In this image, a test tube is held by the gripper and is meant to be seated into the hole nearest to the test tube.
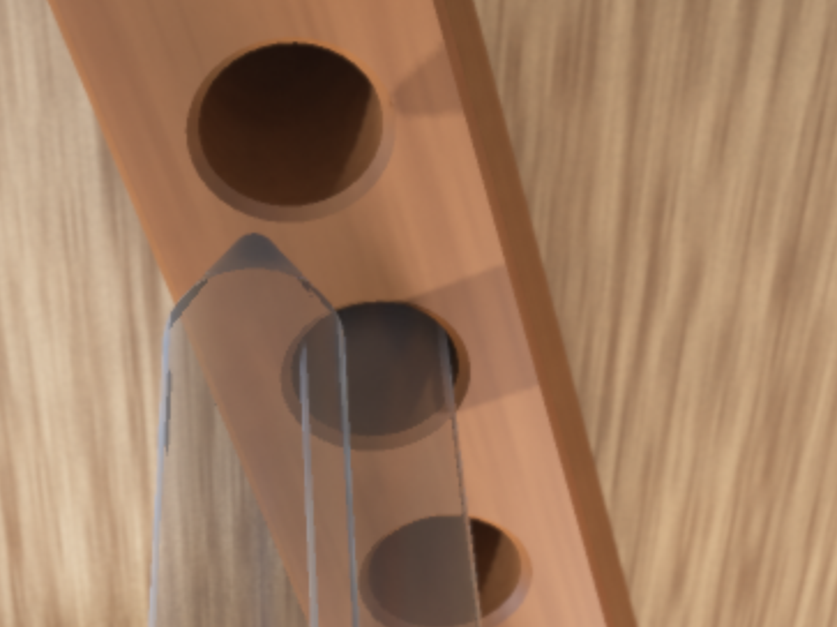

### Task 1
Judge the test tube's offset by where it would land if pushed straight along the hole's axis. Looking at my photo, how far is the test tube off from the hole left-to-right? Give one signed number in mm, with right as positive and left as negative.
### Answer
-3.5 mm

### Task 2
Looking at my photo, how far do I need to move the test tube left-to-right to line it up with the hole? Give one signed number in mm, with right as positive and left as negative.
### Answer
+3.5 mm

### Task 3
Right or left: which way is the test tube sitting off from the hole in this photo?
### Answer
left

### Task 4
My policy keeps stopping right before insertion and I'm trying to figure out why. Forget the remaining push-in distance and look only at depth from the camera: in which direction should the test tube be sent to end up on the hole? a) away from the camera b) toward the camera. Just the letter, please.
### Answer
b

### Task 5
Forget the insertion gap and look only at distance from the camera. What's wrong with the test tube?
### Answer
Too far from the camera.
